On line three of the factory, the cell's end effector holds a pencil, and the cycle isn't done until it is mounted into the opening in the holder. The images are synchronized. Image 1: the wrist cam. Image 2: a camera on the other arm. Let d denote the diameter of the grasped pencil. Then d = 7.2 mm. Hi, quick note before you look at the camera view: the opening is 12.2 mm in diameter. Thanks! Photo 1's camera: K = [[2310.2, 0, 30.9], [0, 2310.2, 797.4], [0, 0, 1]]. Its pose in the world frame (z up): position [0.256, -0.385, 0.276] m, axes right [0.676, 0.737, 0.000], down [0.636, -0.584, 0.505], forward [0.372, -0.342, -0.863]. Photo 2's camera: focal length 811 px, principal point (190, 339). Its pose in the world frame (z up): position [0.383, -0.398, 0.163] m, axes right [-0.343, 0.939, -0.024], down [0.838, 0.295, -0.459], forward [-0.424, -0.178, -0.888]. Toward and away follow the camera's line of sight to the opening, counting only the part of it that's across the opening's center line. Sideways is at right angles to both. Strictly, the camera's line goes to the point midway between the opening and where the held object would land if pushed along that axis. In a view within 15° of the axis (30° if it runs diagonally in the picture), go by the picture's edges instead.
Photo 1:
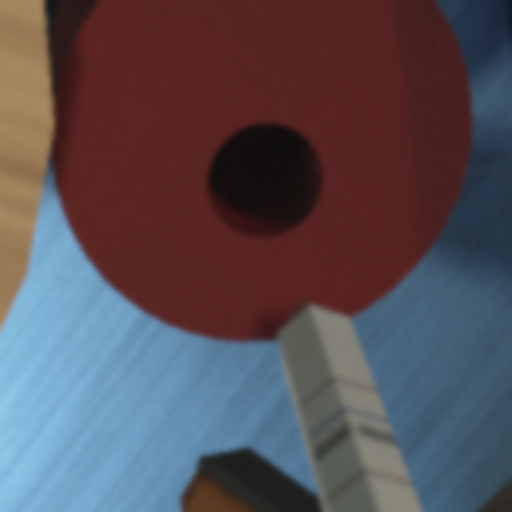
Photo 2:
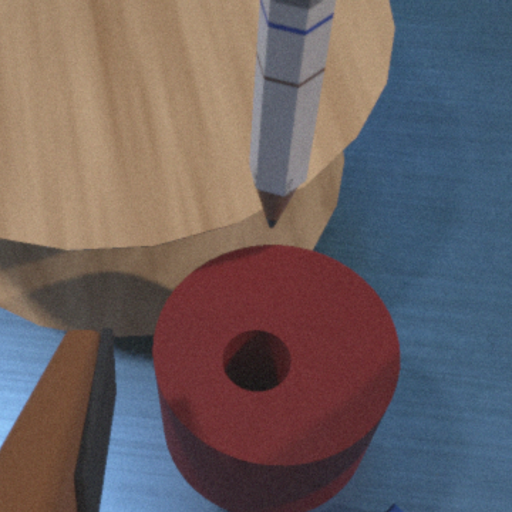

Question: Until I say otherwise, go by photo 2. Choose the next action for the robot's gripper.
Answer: It's lined up and straight, so slide it straight in.
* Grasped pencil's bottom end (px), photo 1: (303, 303)
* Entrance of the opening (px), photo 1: (264, 181)
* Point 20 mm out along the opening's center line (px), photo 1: (282, 237)
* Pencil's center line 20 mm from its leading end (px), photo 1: (328, 381)
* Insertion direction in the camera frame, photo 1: [0.00, -0.50, 0.86]
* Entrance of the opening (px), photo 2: (256, 360)
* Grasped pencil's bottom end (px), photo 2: (271, 226)
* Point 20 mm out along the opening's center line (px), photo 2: (262, 304)
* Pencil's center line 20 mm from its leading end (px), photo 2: (283, 121)
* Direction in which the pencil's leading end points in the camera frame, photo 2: [0.02, 0.46, 0.89]
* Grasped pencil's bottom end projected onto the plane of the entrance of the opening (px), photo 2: (256, 359)
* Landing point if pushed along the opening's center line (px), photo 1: (263, 180)
